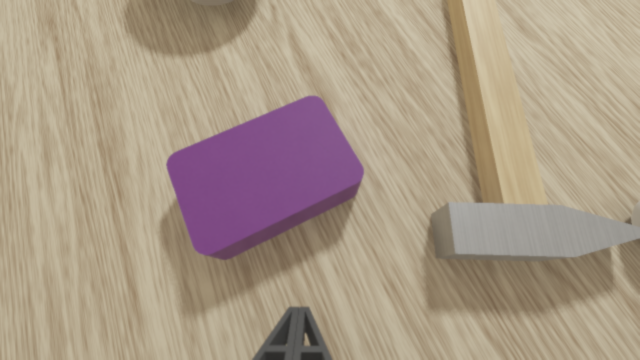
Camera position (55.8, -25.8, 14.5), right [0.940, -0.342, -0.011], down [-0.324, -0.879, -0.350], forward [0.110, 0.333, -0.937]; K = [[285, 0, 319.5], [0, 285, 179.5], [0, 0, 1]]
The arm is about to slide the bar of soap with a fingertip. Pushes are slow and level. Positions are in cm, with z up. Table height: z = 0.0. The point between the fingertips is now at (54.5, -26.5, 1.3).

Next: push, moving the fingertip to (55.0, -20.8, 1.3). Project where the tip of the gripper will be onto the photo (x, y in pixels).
(273, 190)

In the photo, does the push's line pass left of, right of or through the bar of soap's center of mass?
Through it

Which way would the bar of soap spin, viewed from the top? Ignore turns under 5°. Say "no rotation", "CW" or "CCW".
no rotation

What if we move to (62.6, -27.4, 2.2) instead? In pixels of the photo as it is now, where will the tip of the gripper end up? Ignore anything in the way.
(491, 265)
